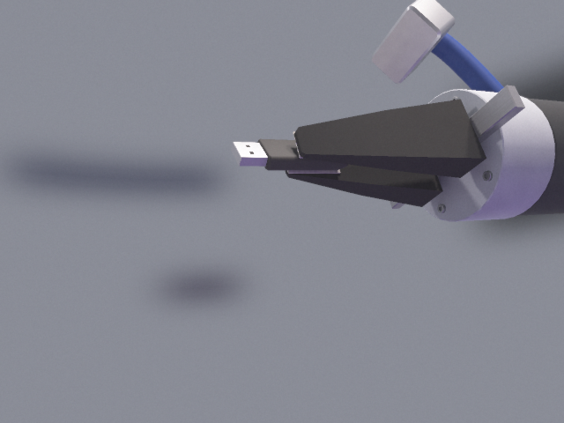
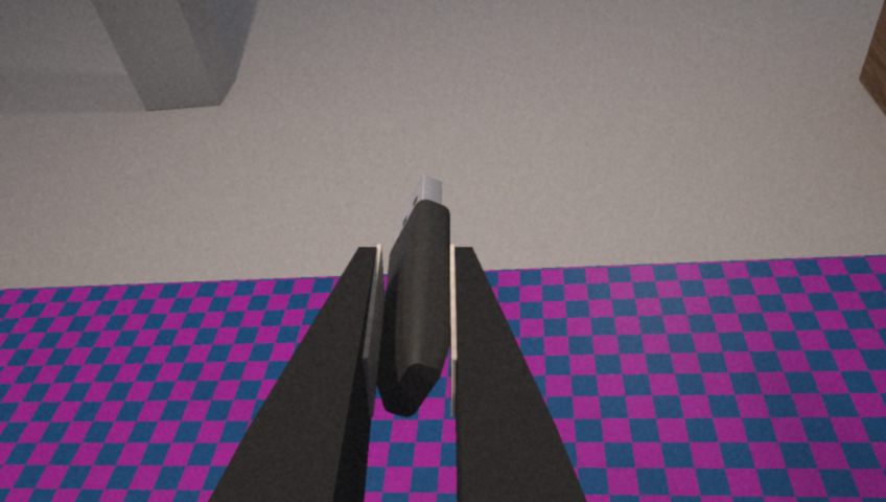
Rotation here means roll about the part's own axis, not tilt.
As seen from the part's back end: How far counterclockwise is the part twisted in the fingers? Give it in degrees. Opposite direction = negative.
-25
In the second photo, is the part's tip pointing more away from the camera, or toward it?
Away
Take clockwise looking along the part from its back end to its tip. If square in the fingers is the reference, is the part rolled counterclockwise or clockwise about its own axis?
Clockwise
